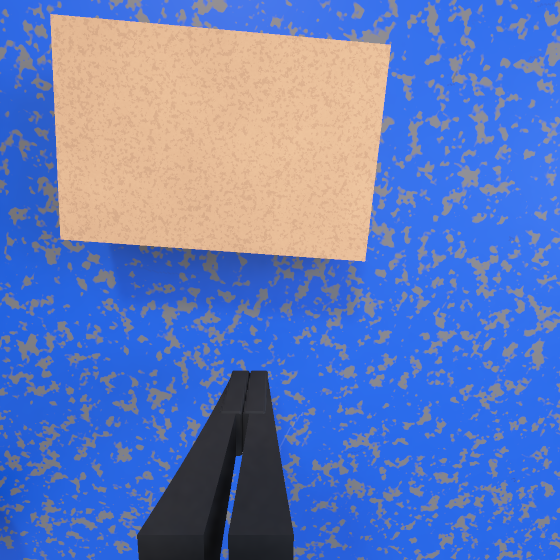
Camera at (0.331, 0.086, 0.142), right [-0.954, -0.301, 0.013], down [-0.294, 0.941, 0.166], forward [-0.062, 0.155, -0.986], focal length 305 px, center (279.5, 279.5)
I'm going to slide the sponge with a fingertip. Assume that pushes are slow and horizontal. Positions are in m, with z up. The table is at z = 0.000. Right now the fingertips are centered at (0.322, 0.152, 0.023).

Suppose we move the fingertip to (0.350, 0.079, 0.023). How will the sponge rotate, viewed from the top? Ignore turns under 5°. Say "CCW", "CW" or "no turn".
no turn
